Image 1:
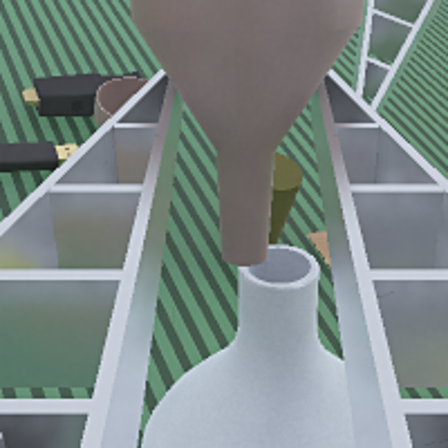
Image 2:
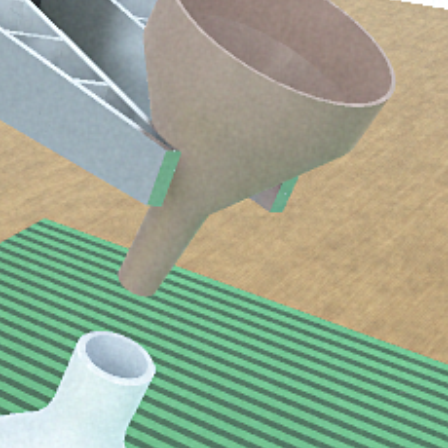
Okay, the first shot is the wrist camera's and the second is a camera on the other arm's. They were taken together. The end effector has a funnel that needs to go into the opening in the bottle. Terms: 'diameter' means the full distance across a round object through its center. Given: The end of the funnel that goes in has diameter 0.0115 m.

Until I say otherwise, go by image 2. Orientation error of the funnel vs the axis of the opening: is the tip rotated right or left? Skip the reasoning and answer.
Left
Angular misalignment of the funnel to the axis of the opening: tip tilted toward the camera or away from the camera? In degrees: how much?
Away, 6°
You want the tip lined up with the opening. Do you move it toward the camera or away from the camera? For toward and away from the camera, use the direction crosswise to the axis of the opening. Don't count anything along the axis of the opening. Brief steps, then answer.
Image 2: tip at x=137, y=281, opening at x=116, y=356
Image 1: tip at x=244, y=256, opening at x=278, y=265
Let g be the gap along the axis, d the offset away from image 2's camera, and s the offset to the right in image 2
s ≈ -2.6 mm
In image 2 it looks 16.3 mm out along the axis: 0.83 g + 0.55 d = 16.3
In image 1 it looks 1.5 mm out along the axis: 0.84 g - 0.42 d + 0.34 s = 1.5
Solving: g = 10.1 mm, d = 14.5 mm
Answer: Toward
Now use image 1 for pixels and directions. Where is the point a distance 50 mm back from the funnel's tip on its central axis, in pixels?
x=246, y=3
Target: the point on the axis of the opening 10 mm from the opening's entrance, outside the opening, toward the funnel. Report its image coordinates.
x=279, y=225
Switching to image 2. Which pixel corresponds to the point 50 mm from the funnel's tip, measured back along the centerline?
x=260, y=67
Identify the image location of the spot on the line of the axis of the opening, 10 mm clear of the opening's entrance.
x=134, y=318
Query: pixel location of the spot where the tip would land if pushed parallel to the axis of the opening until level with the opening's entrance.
x=120, y=318
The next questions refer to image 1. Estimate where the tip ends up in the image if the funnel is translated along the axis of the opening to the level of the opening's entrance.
x=244, y=298
